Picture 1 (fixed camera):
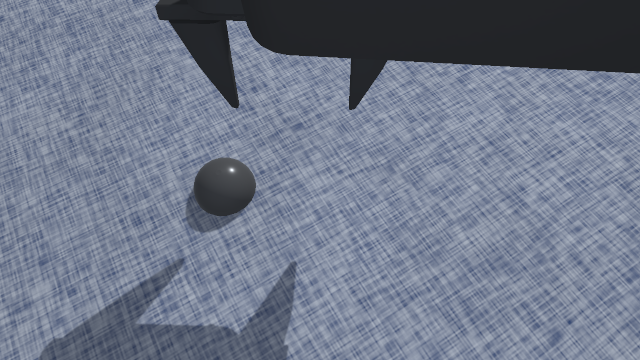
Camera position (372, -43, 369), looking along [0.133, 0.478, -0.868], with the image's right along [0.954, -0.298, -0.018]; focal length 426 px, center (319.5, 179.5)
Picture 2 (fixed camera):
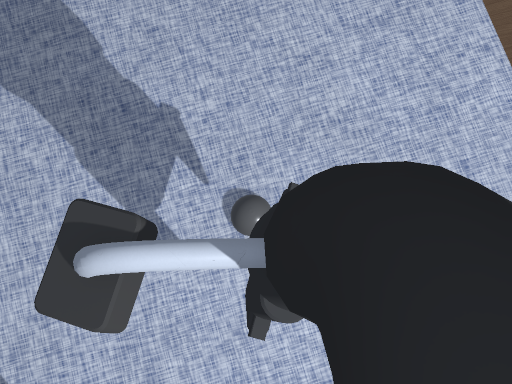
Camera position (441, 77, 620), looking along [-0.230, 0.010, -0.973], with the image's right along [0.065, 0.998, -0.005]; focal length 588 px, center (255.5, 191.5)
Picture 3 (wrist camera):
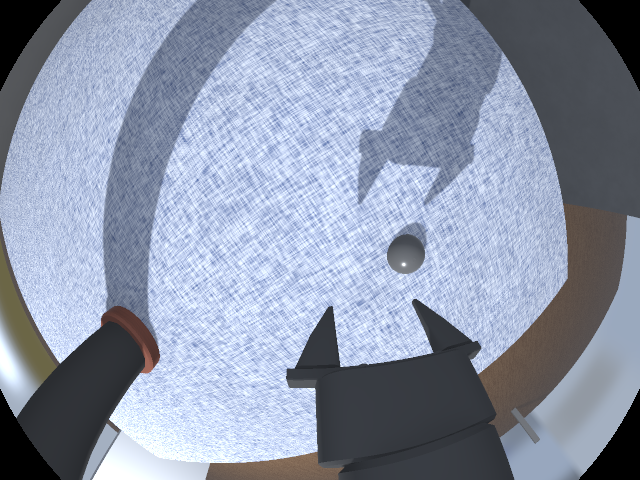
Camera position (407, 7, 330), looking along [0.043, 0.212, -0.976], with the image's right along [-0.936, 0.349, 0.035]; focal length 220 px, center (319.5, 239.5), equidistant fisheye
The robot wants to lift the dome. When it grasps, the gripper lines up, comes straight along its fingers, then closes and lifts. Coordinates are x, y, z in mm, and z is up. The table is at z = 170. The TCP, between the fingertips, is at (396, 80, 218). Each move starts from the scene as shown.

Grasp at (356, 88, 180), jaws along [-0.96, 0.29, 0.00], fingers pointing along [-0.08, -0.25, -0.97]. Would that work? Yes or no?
No

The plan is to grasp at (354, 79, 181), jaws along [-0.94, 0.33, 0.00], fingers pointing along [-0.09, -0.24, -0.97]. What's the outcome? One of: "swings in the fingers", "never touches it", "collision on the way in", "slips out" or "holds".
slips out
